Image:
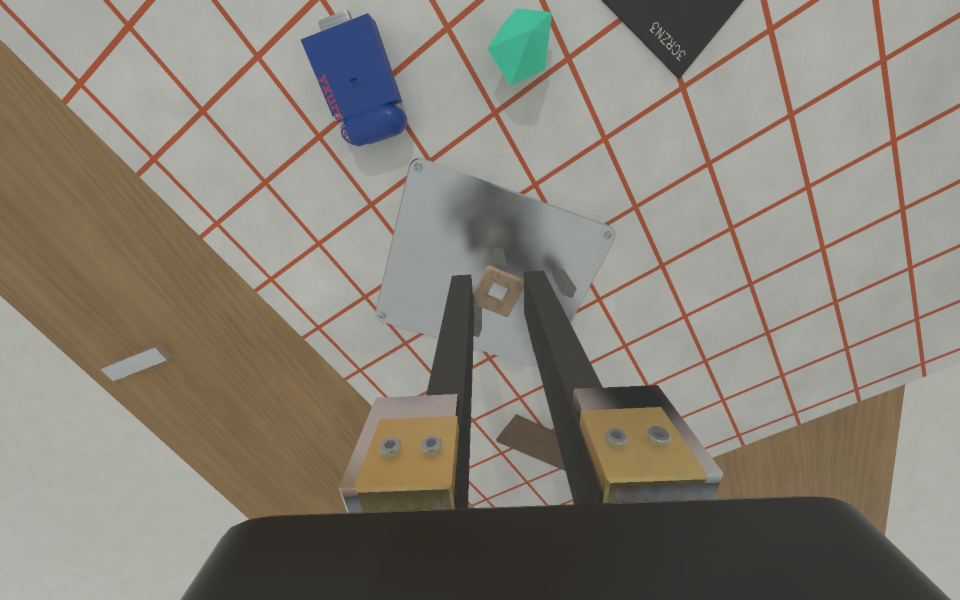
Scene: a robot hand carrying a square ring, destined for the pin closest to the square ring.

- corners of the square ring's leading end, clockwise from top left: (487, 264), (524, 279), (506, 312), (471, 298)
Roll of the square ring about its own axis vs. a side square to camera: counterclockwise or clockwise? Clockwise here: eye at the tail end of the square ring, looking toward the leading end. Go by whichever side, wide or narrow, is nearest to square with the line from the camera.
clockwise
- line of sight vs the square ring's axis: 26°
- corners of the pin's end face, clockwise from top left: (496, 263), (505, 266), (502, 274), (493, 272)
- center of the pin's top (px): (499, 269)
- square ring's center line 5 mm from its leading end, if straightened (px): (498, 293)
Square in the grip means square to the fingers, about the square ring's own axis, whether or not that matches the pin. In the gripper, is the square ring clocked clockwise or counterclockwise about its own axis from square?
clockwise
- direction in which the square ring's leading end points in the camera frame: [0.00, -0.47, 0.88]
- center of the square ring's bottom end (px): (497, 289)
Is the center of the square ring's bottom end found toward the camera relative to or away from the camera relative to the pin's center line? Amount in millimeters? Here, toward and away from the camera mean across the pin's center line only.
4.2 mm away
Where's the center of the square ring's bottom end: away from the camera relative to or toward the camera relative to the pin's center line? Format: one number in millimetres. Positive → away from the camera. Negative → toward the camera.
+4.2
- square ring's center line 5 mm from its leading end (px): (498, 293)
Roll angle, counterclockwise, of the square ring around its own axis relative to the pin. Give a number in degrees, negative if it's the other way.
-5
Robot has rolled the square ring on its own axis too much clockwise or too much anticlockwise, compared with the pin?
clockwise
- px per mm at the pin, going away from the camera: 1.7
